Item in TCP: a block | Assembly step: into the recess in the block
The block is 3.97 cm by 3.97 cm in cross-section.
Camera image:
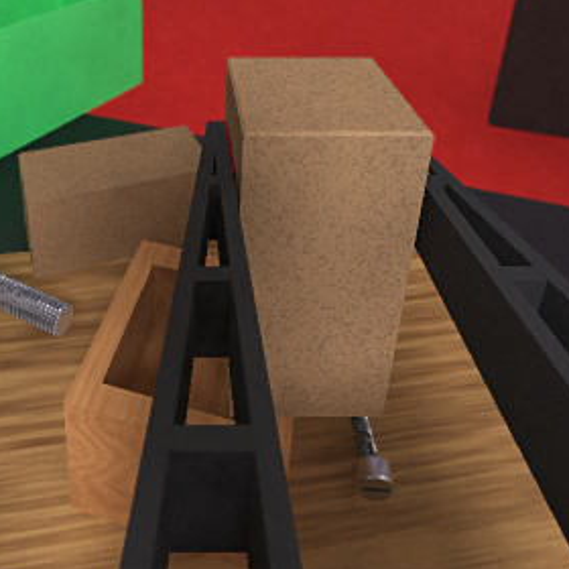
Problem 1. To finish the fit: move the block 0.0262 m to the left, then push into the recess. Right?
Not yet. Turn the block 16° clockwise, as seen from its top. Then make that move, and slide it straight in.
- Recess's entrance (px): [202, 335]
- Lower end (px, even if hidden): [291, 351]
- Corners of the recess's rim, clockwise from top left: [153, 264], [287, 294], [270, 431], [101, 383]
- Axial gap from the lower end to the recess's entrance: 0.0015 m
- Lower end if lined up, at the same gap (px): [202, 331]
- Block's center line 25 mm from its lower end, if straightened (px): [298, 284]
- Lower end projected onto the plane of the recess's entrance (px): [290, 355]
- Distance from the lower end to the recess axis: 0.0263 m
